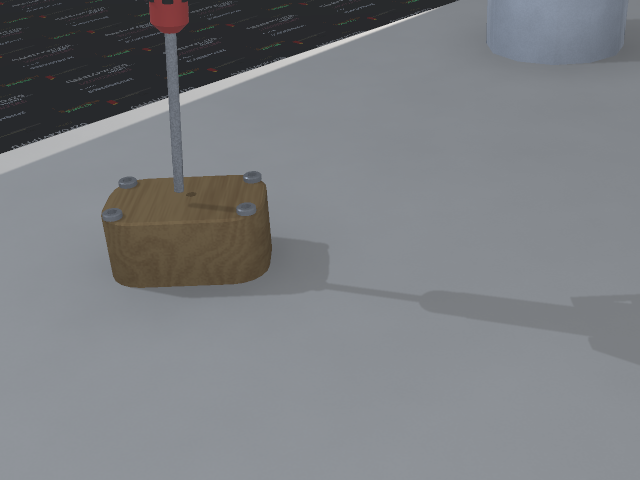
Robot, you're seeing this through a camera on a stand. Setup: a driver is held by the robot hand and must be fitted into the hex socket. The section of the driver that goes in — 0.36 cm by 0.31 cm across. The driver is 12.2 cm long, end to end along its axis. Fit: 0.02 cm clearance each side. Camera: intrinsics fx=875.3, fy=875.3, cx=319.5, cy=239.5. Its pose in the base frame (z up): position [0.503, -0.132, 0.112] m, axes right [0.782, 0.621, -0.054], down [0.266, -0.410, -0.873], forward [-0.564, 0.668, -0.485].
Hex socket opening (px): [191, 194]
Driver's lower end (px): [179, 191]
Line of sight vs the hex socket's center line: 65°
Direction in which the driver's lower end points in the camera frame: [-0.03, 0.87, 0.49]
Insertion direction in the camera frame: [0.05, 0.87, 0.49]

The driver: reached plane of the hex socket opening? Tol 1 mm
No
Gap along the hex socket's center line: 4.9 mm
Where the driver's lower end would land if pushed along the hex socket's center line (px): [181, 203]
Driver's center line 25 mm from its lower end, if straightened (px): [169, 122]

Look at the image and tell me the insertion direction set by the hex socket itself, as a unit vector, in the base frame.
[0.00, 0.00, -1.00]

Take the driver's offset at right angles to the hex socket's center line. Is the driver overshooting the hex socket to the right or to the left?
left

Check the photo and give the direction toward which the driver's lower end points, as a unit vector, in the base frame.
[-0.07, -0.05, -1.00]

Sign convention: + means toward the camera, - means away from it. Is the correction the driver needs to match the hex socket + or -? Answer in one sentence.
The correction is -.

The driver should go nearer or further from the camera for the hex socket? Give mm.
Further, 6.4 mm.

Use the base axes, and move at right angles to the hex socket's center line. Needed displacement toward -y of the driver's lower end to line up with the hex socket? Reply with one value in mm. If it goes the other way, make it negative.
-7.2

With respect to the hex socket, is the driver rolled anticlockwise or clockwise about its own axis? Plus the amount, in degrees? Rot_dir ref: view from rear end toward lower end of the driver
Can't tell exactly from this view: probably between 38° clockwise and 6° anticlockwise. A closer look or another angle would help.

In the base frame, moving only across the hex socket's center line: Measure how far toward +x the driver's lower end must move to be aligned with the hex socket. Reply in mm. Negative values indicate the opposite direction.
-2.2

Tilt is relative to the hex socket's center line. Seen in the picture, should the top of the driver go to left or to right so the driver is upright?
left

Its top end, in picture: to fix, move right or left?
left
